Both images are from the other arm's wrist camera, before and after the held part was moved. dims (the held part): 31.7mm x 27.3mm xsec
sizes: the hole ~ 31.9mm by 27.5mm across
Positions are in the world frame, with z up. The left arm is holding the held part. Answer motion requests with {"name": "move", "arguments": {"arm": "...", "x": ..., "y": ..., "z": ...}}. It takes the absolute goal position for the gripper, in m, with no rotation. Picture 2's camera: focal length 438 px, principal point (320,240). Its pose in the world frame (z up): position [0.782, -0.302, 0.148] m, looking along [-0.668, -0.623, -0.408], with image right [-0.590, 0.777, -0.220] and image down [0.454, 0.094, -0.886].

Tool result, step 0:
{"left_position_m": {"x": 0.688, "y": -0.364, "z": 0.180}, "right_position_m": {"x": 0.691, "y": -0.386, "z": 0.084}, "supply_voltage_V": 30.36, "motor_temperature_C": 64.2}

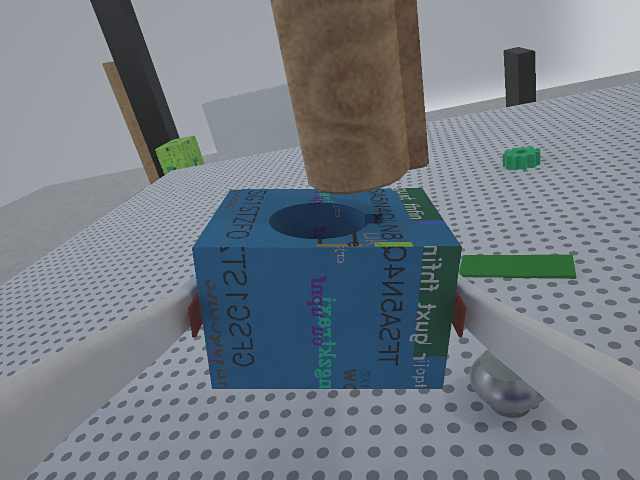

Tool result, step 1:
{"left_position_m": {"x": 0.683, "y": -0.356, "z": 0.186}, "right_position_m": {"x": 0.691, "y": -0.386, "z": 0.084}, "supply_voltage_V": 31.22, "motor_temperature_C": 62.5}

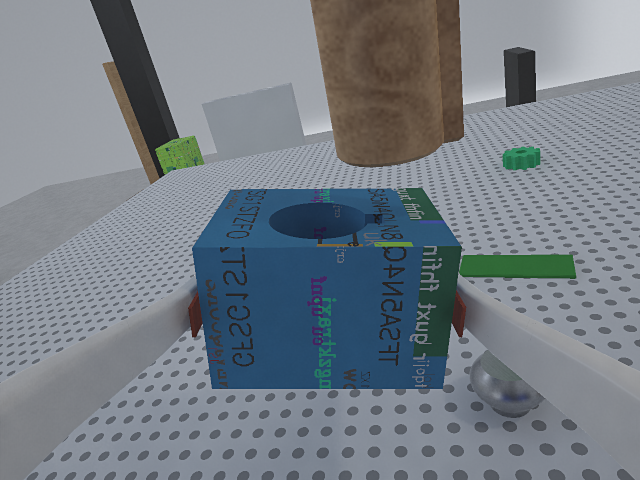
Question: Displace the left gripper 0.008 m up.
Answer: {"name": "move", "arguments": {"arm": "left", "x": 0.683, "y": -0.356, "z": 0.194}}
